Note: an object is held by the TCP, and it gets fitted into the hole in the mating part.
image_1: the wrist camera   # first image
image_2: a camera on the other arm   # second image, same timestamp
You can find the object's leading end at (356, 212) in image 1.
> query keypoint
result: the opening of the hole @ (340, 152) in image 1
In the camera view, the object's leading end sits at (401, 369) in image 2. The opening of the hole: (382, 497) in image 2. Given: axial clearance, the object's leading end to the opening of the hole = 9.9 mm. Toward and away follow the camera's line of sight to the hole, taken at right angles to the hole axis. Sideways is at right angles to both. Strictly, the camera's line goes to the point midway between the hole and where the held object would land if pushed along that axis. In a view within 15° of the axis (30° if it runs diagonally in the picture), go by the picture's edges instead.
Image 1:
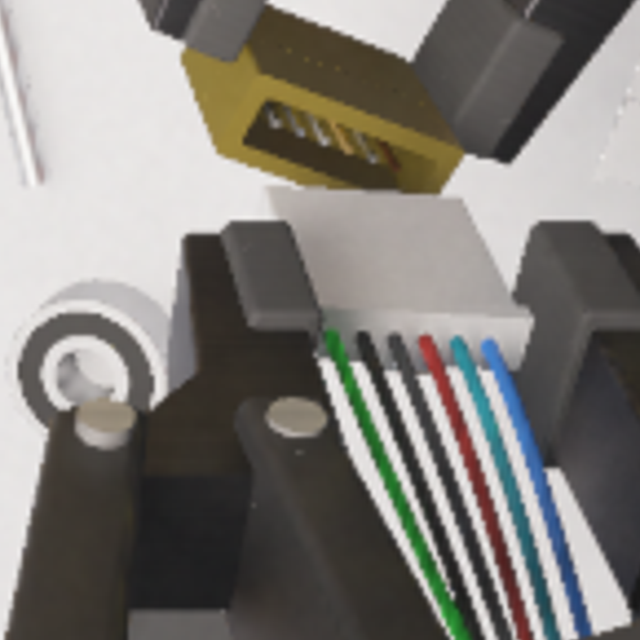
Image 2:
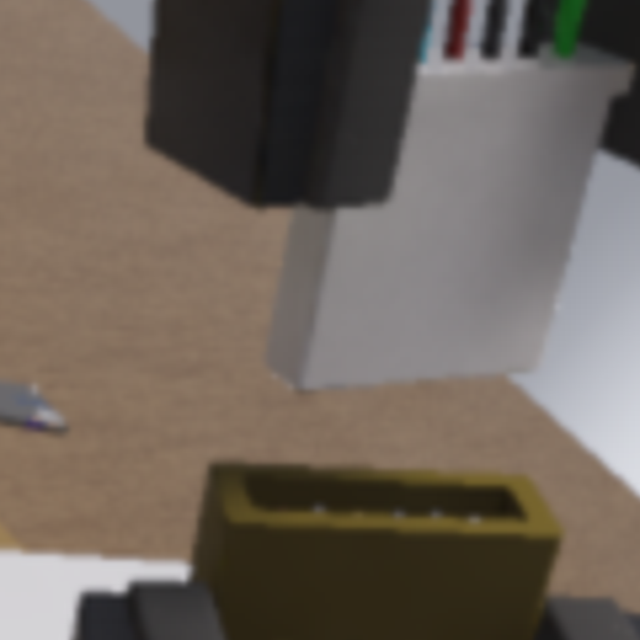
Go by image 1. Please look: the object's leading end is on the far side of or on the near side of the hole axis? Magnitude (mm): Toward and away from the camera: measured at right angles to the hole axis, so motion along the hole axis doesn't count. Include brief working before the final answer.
Image 1: leading end at (356, 212), hole at (340, 152)
Image 2: leading end at (401, 369), hole at (382, 497)
Let g be the gap along the axis, d the offset away from image 1's camera, and s the offset to the right in image 1
s ≈ -1.2 mm
In image 1 it looks 6.2 mm out along the axis: 0.52 g + 0.86 d + 0.01 s = 6.2
In image 2 it looks 9.6 mm out along the axis: 0.9 g + 0.14 d - 0.41 s = 9.6
Solving: g = 9.9 mm, d = 1.2 mm
So: Far side, 1.2 mm
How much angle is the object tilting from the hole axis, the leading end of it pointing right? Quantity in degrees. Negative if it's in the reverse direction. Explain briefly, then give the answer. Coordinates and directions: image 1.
Leading end at (356, 212)
20 mm back along its center line: (402, 321)
If it were straight, that would be at (407, 315)
The difference has a component of 7.0 px left
At about 11.02 px/mm, that's 7.0 / 11.02 = 0.6 mm
Its rear end leans asin(0.6 / 20) = 2° that way, so its leading end points right
So: +2
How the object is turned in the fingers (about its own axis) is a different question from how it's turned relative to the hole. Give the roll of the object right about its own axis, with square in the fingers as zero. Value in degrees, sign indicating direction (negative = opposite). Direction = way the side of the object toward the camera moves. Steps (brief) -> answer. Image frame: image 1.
Across its leading end, its midline runs from (256, 206) to (456, 218)
Square in the fingers, that would run from (254, 212) to (457, 212)
So it's rolled about 4° right
So: +4
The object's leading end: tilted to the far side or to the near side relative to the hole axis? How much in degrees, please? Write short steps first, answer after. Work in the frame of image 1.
If it were straight, the object would be seen about 33° from end-on
It's seen about 34° from end-on
Its rear end leans 34 - 33 = 1° to the far side, so its leading end points to the near side
So: Near side, 1°
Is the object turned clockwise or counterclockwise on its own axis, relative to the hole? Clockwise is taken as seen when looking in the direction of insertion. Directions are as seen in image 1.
Counterclockwise
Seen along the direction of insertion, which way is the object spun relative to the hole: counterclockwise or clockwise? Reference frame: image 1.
It's spun counterclockwise.
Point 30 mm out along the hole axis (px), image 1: (414, 300)
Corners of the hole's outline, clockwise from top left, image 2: (238, 474), (509, 485), (531, 521), (252, 510)
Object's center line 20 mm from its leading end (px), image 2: (461, 100)
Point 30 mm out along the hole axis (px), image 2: (476, 110)
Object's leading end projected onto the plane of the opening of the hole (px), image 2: (373, 486)
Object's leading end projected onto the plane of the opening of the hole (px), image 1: (334, 167)
